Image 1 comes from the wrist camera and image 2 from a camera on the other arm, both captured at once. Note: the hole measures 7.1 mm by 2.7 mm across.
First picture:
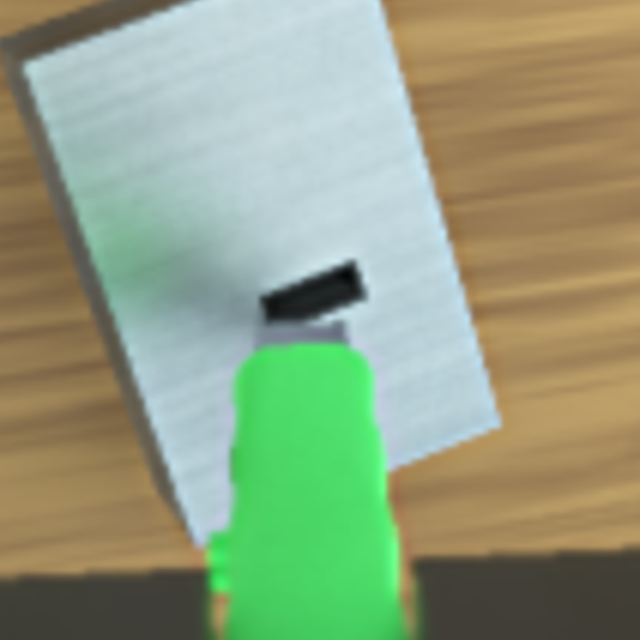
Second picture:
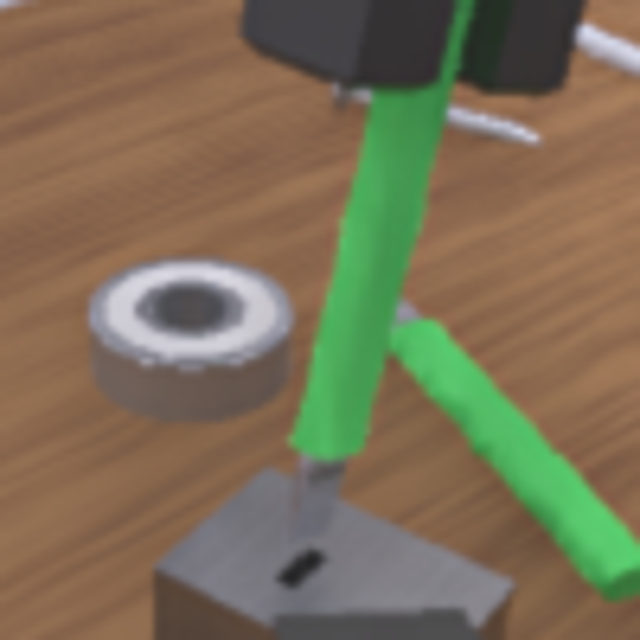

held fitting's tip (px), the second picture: (304,534)

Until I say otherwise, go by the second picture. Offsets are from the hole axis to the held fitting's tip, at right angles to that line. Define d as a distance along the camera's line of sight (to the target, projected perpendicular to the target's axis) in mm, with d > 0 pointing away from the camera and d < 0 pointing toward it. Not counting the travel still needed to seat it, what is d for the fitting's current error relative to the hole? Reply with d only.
2.5

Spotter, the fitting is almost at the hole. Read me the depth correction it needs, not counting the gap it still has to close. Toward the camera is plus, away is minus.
+2.5 mm
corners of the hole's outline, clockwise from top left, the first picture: (260,298), (354,261), (365,297), (272,333)

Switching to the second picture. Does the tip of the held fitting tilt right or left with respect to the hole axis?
left
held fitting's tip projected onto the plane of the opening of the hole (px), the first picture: (289,325)
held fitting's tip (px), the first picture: (301,335)

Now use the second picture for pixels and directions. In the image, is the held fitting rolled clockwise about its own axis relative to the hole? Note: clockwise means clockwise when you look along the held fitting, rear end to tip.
yes

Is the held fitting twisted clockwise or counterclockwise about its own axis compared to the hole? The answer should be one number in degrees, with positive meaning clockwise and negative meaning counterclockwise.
15
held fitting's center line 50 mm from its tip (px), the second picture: (404,126)

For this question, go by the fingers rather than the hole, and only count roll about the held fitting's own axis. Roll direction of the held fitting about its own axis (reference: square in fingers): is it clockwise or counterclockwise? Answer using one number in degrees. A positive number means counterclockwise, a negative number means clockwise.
0
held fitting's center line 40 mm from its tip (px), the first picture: (311,557)
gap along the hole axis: 3.1 mm
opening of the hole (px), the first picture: (313,297)
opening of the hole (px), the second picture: (301,568)
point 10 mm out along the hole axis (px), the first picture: (354,330)

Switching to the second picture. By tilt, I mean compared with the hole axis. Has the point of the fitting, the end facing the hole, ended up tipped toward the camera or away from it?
Toward the camera

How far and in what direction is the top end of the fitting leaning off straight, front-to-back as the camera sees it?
12° away from the camera
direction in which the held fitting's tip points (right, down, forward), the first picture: [0.00, -0.41, 0.91]
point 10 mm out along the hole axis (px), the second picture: (306,502)
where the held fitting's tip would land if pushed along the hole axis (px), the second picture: (303,554)

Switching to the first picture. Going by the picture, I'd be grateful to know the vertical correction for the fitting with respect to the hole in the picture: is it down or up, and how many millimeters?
Up, 1.8 mm

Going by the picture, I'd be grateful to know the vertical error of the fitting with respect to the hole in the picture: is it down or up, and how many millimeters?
Down, 1.8 mm

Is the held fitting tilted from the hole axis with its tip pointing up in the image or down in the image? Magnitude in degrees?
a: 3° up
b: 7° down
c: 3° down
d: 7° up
a
